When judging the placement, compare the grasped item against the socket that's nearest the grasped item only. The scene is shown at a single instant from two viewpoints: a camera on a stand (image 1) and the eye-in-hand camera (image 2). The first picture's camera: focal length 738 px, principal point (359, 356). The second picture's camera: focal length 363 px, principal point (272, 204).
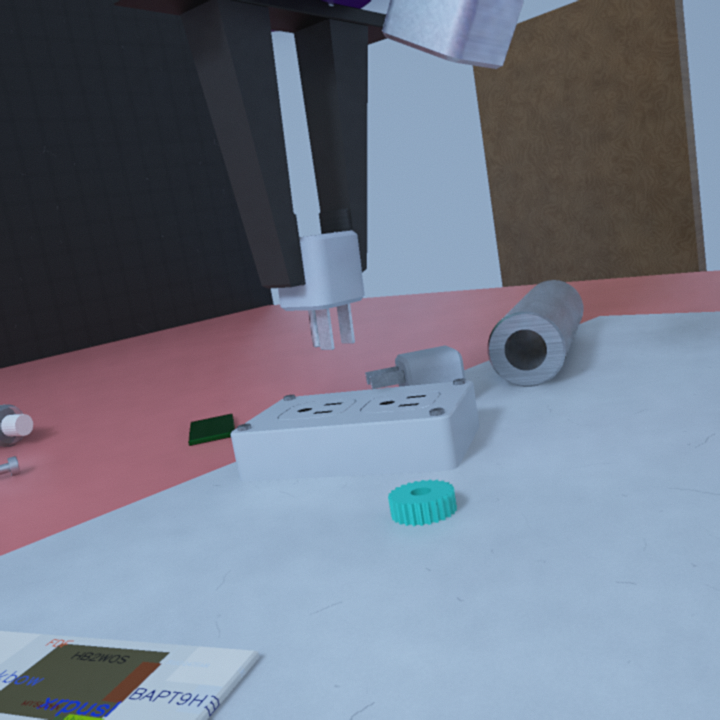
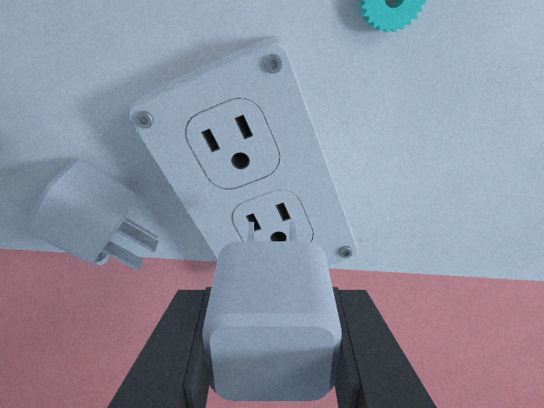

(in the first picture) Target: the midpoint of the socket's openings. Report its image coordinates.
(317, 408)

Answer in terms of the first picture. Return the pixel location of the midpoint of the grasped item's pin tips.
(328, 346)

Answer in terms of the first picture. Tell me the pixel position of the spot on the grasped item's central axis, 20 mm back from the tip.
(322, 298)

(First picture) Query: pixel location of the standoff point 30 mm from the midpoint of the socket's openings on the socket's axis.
(304, 340)

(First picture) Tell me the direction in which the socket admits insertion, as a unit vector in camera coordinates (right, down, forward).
[0.17, 0.97, 0.16]

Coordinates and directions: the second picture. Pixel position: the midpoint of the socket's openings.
(273, 227)

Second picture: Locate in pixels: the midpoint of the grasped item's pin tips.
(271, 242)

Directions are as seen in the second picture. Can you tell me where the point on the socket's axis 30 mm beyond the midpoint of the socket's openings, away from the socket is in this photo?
(275, 278)

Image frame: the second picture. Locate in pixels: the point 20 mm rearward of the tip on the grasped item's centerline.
(271, 285)

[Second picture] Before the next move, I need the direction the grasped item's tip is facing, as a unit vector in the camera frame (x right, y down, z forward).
[0.00, -0.48, 0.88]

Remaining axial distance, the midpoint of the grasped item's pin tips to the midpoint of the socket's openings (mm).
27 mm

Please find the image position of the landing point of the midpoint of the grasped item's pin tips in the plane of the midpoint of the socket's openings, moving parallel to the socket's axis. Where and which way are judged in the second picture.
(270, 200)

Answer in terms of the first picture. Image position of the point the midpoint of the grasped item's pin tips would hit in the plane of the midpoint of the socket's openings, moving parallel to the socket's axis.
(339, 409)

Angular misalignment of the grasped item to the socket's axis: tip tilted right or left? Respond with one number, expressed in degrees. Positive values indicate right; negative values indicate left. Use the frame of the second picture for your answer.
1.1

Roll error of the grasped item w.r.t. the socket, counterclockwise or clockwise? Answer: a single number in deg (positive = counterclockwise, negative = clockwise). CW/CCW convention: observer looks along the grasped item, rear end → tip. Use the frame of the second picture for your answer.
-22.2

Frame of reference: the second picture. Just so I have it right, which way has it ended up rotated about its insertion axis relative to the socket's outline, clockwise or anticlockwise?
Clockwise

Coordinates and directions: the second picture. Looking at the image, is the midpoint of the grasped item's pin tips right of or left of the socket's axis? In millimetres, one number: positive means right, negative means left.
-1

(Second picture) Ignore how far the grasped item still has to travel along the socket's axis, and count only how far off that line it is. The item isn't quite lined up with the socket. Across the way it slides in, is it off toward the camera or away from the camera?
toward

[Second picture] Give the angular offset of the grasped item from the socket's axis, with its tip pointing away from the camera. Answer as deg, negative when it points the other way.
2.1

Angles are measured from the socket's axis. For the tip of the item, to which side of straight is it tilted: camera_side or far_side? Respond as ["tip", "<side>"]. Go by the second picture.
["tip", "far_side"]

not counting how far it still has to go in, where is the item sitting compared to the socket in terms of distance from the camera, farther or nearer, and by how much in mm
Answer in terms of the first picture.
nearer, 8 mm

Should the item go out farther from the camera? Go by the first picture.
Yes
